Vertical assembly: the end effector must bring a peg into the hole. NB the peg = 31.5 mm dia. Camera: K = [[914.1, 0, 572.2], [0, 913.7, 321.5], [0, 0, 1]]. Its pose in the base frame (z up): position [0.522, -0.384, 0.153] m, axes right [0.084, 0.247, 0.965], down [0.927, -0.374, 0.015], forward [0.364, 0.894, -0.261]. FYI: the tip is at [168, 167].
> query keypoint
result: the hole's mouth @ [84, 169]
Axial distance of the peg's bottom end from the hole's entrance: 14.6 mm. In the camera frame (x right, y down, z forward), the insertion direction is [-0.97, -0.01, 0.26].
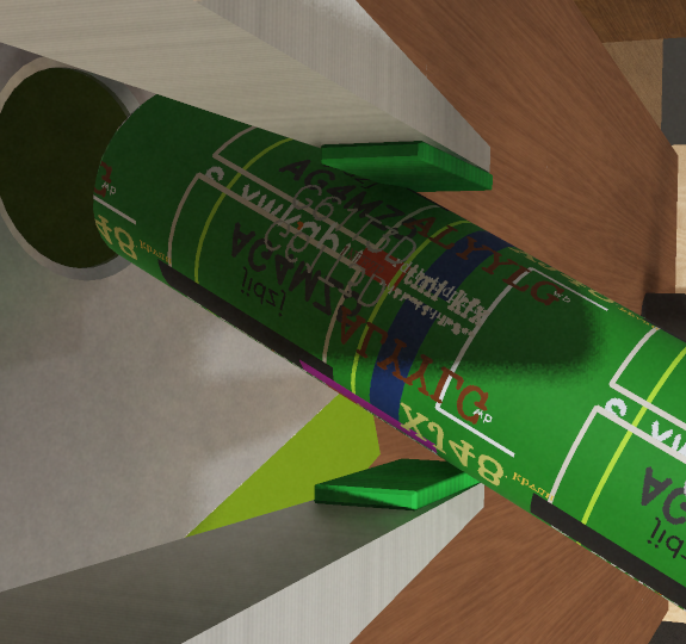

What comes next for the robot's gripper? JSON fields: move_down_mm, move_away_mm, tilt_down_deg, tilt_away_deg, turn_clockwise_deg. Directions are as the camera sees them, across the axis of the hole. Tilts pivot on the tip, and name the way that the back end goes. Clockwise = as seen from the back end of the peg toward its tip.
{"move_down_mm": -0.2, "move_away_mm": -1.8, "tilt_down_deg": -27, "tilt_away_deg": 6, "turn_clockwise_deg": 0}

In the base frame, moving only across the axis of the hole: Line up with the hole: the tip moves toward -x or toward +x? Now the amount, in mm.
-x, 1 mm

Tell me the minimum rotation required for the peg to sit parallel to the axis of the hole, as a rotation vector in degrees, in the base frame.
[-10, -26, 0]

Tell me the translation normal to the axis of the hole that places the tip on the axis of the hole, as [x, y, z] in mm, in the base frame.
[-0.6, -1.7, 0.0]

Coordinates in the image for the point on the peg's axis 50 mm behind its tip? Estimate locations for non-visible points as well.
[422, 317]

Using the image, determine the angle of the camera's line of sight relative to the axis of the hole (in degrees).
47°

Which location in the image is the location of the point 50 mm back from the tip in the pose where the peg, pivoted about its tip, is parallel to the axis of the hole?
[461, 157]

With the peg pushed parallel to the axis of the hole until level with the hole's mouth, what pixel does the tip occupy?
[93, 170]

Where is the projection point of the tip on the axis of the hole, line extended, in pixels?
[161, 166]
